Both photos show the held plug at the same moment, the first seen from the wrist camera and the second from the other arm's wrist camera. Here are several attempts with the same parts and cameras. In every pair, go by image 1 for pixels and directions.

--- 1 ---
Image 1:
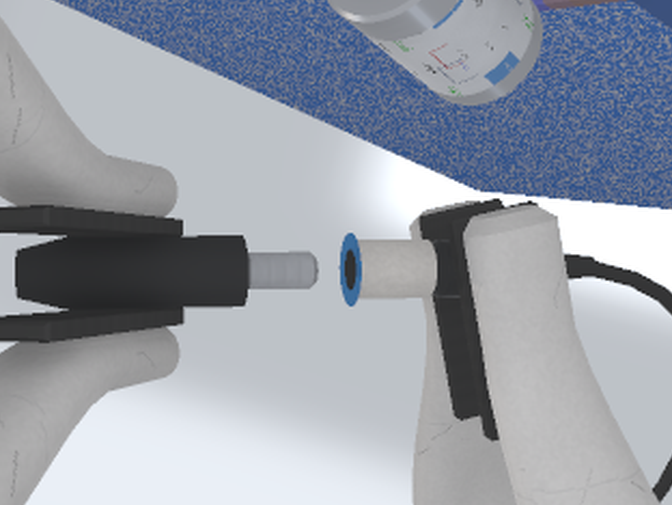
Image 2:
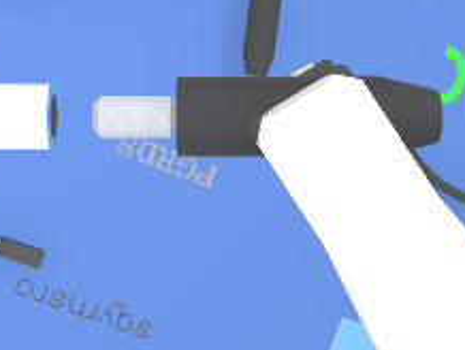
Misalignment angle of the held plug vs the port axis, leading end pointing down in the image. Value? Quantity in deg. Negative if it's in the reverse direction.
0
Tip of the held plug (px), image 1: [314, 270]
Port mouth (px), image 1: [350, 269]

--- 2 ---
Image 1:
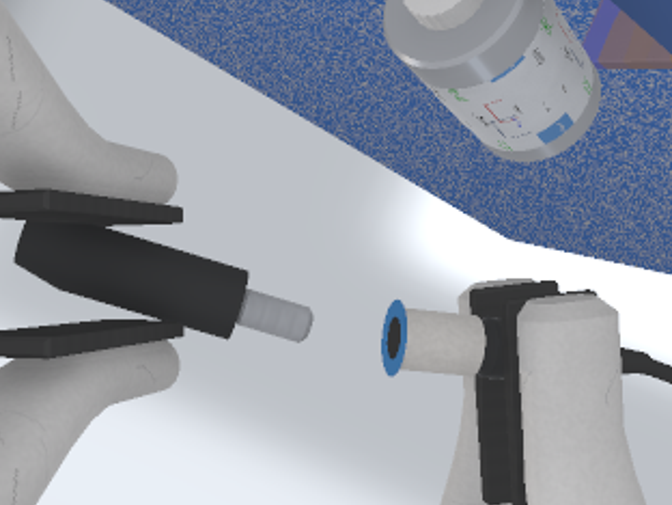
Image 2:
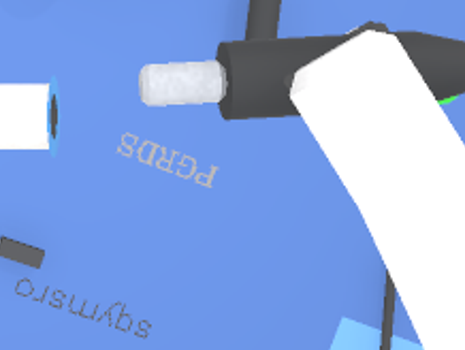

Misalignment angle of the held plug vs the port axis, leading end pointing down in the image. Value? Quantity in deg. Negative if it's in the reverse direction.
11
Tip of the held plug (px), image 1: [308, 326]
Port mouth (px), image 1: [394, 337]

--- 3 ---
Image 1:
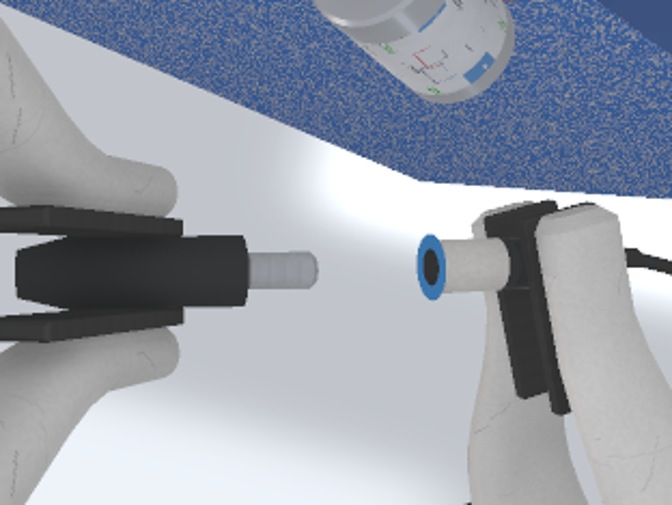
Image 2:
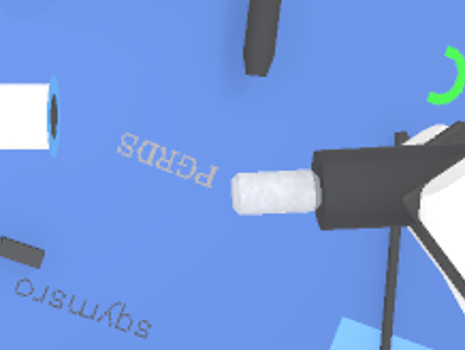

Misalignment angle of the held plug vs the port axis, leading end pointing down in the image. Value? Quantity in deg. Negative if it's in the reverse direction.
2
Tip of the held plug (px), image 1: [314, 270]
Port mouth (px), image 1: [431, 267]
